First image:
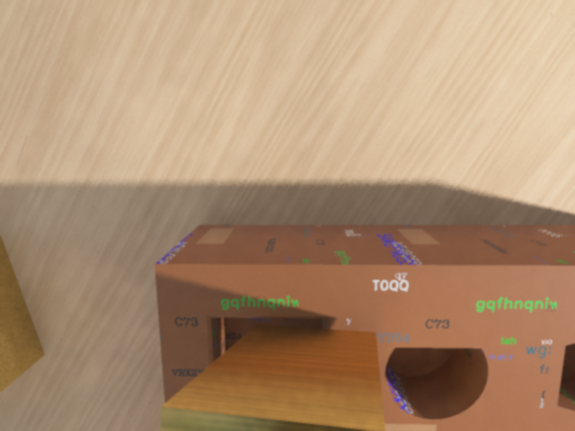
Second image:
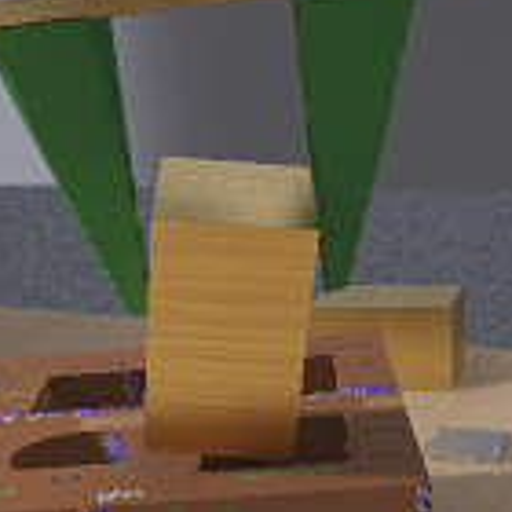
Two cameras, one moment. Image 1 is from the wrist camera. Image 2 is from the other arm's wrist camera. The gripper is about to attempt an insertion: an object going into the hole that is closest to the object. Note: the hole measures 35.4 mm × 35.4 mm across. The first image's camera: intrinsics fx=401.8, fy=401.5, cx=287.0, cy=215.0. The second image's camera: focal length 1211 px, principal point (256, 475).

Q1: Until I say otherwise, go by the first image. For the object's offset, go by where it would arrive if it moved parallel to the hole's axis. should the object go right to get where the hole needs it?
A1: no
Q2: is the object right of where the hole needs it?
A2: yes
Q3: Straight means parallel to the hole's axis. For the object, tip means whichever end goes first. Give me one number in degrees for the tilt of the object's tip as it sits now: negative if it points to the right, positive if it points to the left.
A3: -10°
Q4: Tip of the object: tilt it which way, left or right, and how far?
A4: 10° to the left
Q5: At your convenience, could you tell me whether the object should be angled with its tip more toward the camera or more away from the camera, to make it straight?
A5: Toward
